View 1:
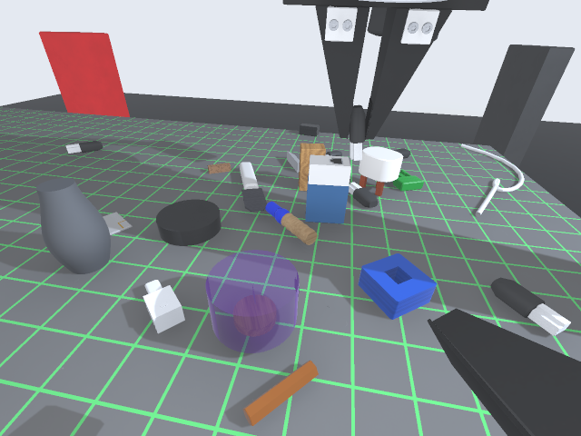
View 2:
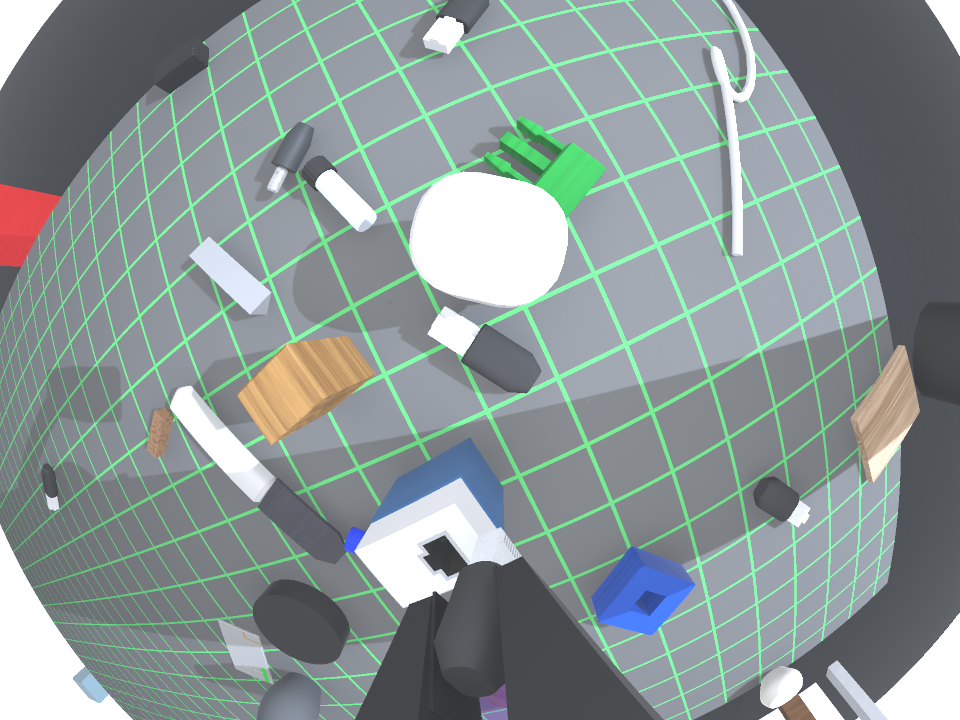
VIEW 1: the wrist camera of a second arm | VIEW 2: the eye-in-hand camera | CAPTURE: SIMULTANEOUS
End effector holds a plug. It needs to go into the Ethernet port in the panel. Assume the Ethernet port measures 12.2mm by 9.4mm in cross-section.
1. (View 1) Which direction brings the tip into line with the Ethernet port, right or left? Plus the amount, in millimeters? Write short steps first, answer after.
Tip at (357, 158), Ethernet port at (337, 161)
Gap along the axis ≈ 4.2 mm
Pushed straight in, it lands at (356, 163)
Its miss has a component of 19.0 px right
Scale that way ≈ 1.2 px/mm
Offset = 19.0 / 1.2 = 15.8 mm
So: left, 15.8 mm
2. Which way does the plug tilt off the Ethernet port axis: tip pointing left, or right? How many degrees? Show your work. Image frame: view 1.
Tip at (357, 158)
30 mm back along its center line: (357, 121)
If it were straight, that would be at (362, 121)
The difference has a component of 5.7 px left
At about 1.31 px/mm, that's 5.7 / 1.31 = 4.4 mm
Its back end leans asin(4.4 / 30) = 8° that way, so its tip points right
So: right, 8 degrees
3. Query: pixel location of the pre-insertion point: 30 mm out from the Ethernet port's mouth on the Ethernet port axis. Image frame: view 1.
(341, 125)
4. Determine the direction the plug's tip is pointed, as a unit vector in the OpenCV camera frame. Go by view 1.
[0.11, 0.85, 0.51]
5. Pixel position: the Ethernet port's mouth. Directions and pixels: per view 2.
(446, 556)
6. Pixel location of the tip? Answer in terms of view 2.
(501, 548)
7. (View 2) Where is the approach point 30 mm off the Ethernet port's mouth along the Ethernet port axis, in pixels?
(429, 635)
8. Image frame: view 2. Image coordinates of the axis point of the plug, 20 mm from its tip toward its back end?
(489, 602)
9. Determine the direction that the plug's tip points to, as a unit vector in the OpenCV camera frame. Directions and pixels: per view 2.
[0.18, -0.16, 0.97]
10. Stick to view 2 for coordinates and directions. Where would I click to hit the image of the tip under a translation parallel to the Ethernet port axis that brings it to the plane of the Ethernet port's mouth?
(501, 539)
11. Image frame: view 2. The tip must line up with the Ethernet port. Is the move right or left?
left
